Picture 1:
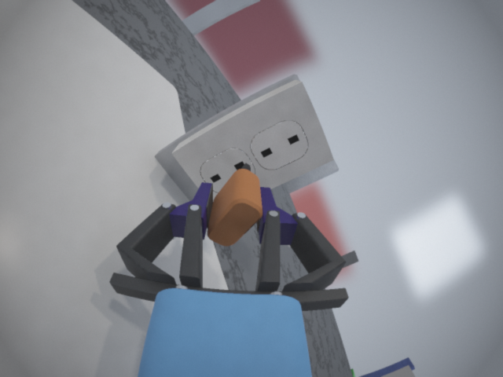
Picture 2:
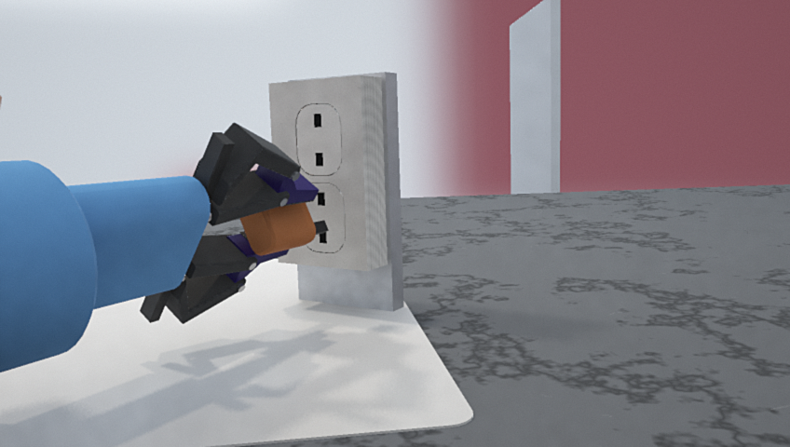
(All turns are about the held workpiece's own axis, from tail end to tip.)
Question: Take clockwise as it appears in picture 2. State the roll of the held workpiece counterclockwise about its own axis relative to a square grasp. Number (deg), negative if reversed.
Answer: -31
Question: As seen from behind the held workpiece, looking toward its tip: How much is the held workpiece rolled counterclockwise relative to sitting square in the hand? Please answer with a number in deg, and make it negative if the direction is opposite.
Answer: -31
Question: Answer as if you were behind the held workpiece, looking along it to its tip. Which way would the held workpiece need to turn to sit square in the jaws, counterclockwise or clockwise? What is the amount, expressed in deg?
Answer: 31° counterclockwise
